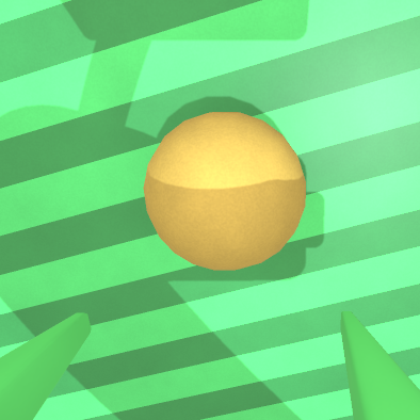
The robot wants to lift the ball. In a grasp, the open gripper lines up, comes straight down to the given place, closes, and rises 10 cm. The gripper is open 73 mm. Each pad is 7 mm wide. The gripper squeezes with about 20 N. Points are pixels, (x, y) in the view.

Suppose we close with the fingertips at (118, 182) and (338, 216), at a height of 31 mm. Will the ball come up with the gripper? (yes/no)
yes
